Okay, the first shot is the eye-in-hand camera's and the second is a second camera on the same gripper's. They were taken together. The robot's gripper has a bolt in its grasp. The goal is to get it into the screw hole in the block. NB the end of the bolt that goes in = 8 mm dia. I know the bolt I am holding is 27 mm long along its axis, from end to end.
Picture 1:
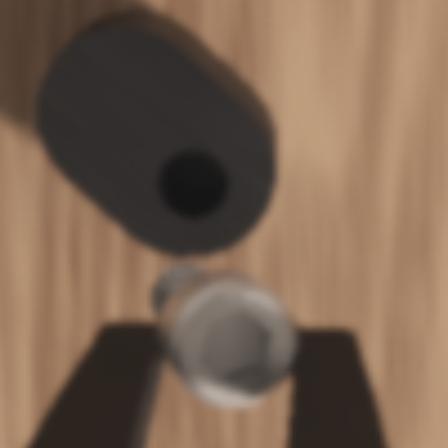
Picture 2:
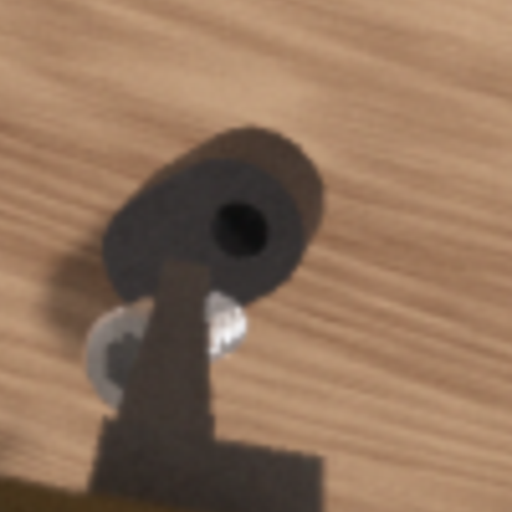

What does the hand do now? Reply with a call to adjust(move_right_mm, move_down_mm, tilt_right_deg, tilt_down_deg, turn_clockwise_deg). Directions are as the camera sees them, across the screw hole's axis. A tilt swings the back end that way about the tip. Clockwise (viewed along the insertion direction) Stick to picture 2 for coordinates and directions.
adjust(-5.1, -0.4, 5, 16, 0)
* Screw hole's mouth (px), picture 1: (192, 184)
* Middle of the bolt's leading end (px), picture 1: (183, 297)
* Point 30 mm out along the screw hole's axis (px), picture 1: (175, 253)
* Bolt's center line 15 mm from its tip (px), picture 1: (210, 322)
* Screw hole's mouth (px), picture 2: (240, 230)
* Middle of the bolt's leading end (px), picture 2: (218, 324)
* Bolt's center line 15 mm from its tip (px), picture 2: (173, 344)
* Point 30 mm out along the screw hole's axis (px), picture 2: (180, 317)
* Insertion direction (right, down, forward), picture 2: [0.23, -0.25, 0.94]
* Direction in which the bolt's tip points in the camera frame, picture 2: [0.31, 0.03, 0.95]
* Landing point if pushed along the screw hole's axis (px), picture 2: (273, 236)
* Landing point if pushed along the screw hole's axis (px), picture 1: (198, 222)
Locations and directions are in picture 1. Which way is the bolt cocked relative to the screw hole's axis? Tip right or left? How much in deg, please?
12° left
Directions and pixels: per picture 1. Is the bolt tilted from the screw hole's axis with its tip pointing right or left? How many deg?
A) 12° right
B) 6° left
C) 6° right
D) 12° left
D
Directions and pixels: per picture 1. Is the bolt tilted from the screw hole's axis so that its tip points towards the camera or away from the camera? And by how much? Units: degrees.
12° away
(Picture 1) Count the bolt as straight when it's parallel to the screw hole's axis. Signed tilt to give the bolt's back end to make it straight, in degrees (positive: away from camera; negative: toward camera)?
+12°
